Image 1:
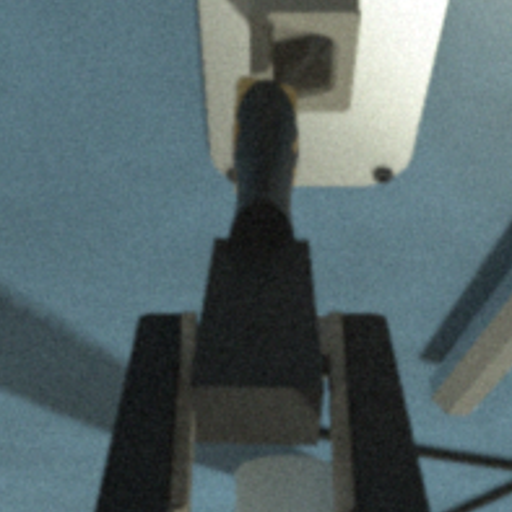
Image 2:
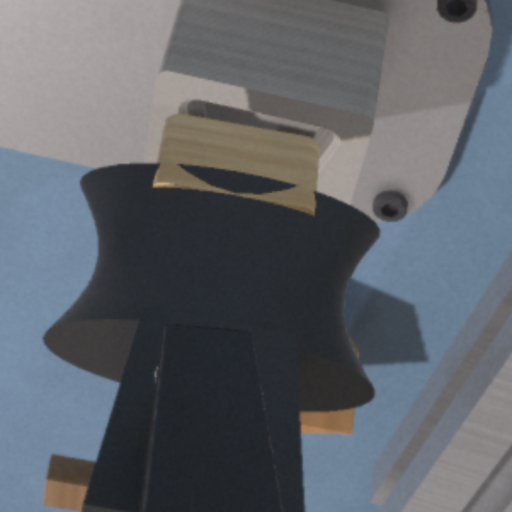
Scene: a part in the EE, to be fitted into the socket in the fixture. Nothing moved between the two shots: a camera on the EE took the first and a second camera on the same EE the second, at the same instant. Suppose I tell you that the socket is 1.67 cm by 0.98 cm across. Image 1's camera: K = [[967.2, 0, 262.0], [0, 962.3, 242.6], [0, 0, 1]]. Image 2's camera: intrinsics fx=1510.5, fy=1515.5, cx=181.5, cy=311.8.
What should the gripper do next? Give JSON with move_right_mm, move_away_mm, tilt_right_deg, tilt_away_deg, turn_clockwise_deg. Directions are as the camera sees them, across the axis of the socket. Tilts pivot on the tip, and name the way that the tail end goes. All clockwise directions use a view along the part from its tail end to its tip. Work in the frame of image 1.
{"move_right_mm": 5.9, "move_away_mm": -1.4, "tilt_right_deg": 1, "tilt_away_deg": 4, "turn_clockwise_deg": 0}
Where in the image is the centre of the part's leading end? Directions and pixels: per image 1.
[266, 110]
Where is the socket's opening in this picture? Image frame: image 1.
[302, 65]
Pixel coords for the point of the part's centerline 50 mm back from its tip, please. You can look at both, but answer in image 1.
[257, 394]
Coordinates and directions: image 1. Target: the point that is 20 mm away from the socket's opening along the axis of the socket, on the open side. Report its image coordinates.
[305, 165]
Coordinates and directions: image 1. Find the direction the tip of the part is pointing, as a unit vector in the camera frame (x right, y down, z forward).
[0.03, -0.83, 0.56]
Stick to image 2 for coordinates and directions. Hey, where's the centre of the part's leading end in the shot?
[237, 157]
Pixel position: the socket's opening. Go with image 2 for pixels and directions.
[253, 151]
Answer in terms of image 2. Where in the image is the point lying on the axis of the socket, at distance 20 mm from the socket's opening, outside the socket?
[225, 277]
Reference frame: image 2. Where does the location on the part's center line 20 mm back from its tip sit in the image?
[219, 291]
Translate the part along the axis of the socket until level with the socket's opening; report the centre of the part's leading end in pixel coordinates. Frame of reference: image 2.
[248, 109]
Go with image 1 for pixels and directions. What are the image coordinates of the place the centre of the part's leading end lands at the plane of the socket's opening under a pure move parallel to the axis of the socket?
[266, 72]
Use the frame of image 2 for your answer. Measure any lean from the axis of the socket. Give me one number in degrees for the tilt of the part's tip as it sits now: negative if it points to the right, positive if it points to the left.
+4°
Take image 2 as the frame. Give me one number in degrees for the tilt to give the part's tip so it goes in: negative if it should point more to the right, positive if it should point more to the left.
-4°
